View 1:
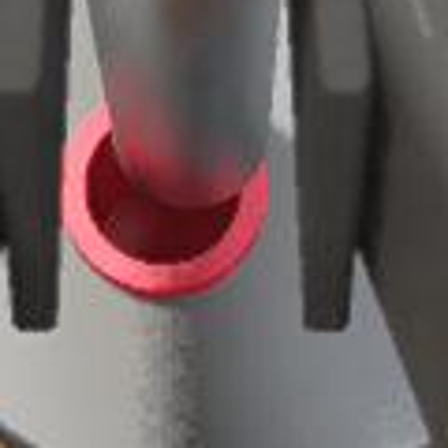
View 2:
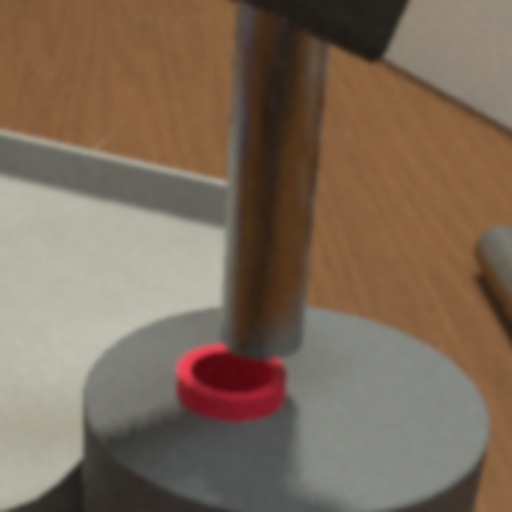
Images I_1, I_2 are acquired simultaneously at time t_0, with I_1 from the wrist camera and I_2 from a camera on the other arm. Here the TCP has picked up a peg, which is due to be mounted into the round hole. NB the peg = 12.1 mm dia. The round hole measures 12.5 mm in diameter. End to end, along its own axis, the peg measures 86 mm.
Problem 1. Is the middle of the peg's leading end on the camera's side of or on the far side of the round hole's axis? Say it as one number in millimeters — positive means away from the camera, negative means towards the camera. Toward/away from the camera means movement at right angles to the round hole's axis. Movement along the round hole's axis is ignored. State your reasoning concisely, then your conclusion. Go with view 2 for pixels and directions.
View 2: bottom at (261, 339), round hole at (232, 371)
View 1: bottom at (190, 129), round hole at (162, 185)
Let g be the gap along the axis, d the offset away from view 2's camera, and s the offset to the right in view 2
s ≈ 3.9 mm
In view 2 it looks 4.8 mm out along the axis: 0.87 g + 0.49 d - 0.01 s = 4.8
In view 1 it looks 2.3 mm across the axis (right is positive): -0.77 d + 0.64 s = 2.3
Solving: g = 5.4 mm, d = 0.3 mm
=> 0.3

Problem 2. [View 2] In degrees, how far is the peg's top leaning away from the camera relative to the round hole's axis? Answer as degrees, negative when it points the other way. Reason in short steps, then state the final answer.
Bottom at (261, 339)
30 mm back along its center line: (275, 134)
If it were straight, that would be at (277, 135)
The difference has a component of 1.0 px away from the camera
At about 2.61 px/mm, that's 1.0 / 2.61 = 0.4 mm
Its top leans asin(0.4 / 30) = 1° that way, so its bottom points towards the camera
=> 1

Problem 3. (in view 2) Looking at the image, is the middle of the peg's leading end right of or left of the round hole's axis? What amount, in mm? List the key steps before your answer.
Bottom at (261, 339), round hole at (232, 371)
Gap along the axis ≈ 5.5 mm
Pushed straight in, it lands at (258, 372)
Its miss has a component of 26.3 px right
Scale that way ≈ 6.81 px/mm
Offset = 26.3 / 6.81 = 3.9 mm
=> 3.9 mm right
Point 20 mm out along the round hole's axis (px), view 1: (160, 123)
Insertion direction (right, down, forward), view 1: [0.02, 0.39, 0.92]
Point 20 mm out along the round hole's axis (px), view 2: (240, 243)
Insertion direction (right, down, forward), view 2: [-0.08, 0.82, 0.57]
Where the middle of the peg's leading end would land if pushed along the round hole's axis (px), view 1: (190, 145)
